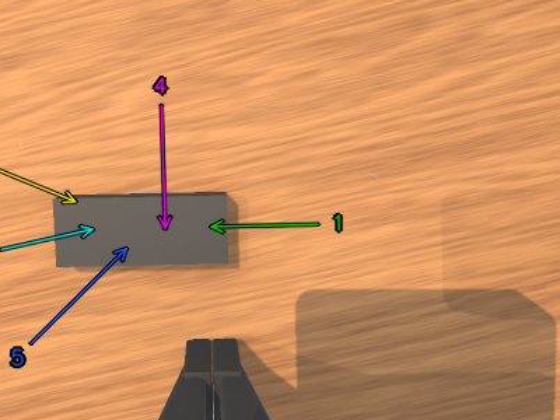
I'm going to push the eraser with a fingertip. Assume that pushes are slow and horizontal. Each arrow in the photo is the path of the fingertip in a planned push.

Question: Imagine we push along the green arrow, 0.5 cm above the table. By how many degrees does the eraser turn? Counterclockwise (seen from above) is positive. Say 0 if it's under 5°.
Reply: 0
